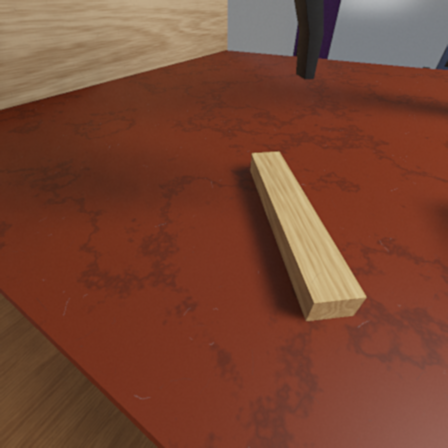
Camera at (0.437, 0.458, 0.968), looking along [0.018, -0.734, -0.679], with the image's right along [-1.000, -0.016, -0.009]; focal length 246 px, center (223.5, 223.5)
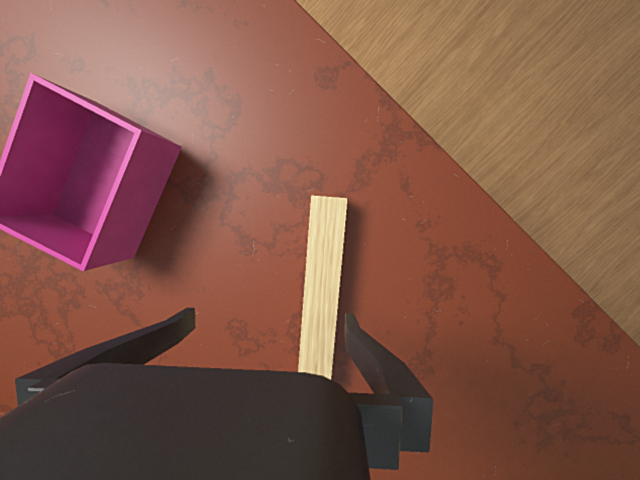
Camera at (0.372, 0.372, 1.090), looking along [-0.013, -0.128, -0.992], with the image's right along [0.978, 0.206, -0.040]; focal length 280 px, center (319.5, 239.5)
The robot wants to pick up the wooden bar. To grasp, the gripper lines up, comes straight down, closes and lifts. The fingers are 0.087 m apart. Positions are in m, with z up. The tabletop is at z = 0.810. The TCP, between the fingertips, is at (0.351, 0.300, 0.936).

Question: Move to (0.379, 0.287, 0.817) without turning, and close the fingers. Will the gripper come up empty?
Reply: No.
